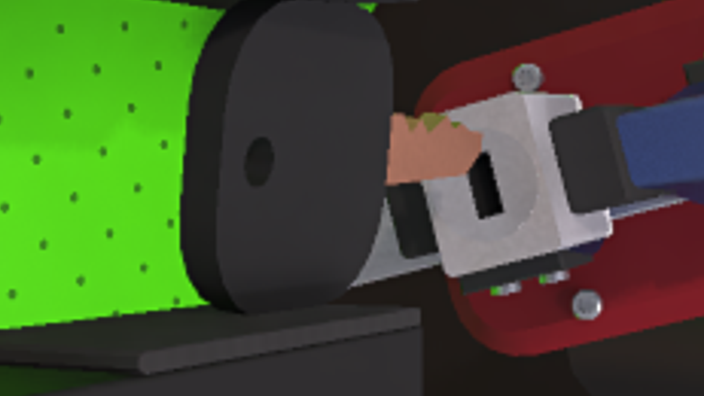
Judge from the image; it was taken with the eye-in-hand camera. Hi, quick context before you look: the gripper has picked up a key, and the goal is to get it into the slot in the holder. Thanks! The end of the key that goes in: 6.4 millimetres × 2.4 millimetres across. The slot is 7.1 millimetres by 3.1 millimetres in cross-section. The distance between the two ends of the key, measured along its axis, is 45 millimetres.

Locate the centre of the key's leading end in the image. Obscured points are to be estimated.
(471, 140)

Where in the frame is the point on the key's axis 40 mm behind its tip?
(243, 159)

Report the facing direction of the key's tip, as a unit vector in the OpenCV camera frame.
[0.45, -0.05, 0.89]

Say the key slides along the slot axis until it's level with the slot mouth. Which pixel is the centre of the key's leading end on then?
(509, 138)

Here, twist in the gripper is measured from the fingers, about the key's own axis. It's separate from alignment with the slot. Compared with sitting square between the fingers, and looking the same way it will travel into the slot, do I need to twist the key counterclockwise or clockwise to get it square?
counterclockwise

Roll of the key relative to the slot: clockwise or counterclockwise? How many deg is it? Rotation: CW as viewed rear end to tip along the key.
Clockwise, 22 degrees

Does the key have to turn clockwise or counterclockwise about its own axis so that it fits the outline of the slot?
Counterclockwise

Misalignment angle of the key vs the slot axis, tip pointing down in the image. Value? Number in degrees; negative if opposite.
-1

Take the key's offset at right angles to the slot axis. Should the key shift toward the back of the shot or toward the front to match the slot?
Toward the back

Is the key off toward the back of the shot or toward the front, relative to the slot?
Toward the front

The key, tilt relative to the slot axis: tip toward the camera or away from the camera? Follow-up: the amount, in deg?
Toward, 7 degrees

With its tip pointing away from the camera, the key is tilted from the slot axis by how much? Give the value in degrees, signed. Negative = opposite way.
-7

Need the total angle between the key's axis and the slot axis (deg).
7 degrees
